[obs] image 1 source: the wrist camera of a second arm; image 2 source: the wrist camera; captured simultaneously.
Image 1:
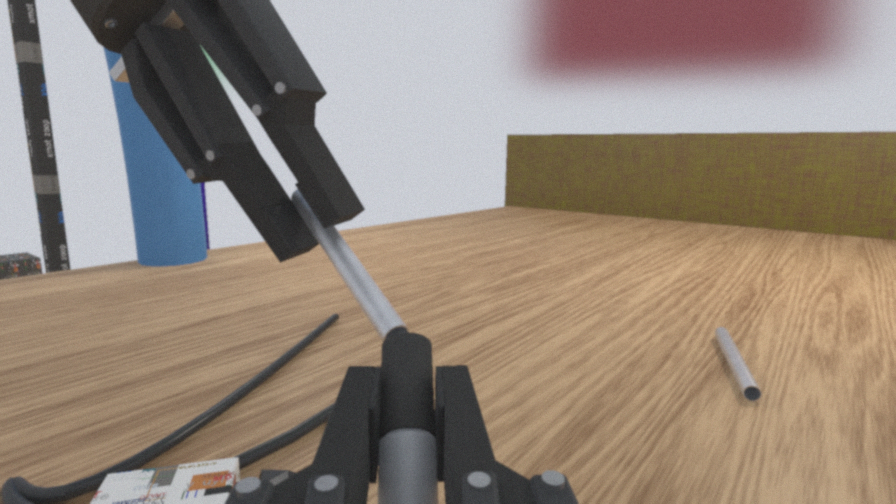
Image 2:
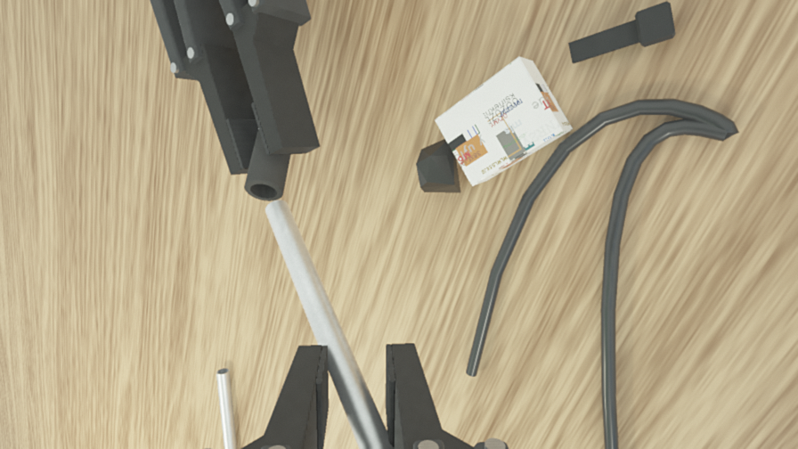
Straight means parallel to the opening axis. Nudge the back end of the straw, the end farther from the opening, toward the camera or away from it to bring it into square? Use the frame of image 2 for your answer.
Away from it
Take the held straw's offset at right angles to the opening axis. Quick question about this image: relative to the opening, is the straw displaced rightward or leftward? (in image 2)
It's displaced rightward.
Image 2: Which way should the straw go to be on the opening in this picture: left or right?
left
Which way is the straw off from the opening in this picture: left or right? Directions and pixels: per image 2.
right
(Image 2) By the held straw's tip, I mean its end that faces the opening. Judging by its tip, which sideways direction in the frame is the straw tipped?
Left
